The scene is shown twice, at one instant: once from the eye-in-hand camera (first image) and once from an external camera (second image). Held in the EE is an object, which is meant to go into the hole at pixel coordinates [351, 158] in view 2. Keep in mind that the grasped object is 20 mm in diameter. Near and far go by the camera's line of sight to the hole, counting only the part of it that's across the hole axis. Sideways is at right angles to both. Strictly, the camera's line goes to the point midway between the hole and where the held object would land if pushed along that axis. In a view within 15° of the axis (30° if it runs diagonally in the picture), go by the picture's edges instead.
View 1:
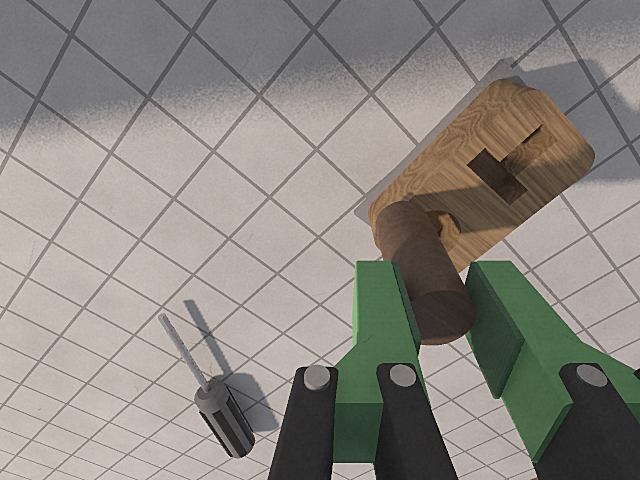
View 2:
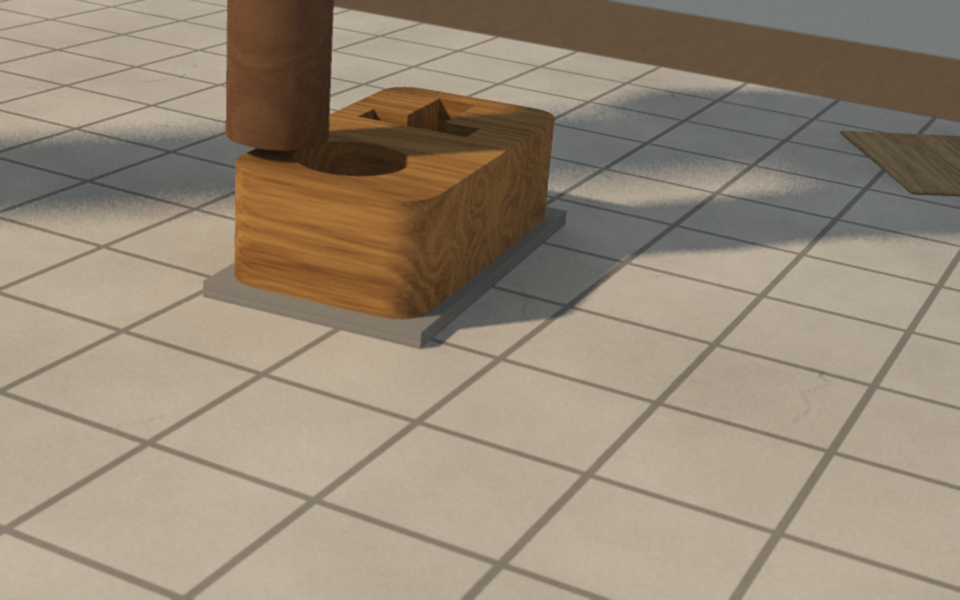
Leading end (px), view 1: x=401, y=224
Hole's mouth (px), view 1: x=431, y=235
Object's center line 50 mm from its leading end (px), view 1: x=437, y=318
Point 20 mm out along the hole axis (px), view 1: x=446, y=265
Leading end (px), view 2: x=277, y=135
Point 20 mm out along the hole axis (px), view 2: x=356, y=56
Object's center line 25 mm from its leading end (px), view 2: x=280, y=7
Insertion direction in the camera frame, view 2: [-0.08, 0.92, 0.38]
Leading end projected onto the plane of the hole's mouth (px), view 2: x=277, y=149
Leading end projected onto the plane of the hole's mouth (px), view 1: x=400, y=220
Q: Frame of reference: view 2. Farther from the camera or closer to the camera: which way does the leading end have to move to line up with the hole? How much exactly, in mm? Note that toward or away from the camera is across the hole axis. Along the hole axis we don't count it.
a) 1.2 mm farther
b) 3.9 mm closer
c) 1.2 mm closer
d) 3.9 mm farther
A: b
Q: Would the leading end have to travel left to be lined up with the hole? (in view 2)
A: No
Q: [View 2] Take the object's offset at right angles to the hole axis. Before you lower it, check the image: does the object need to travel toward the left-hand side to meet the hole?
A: No
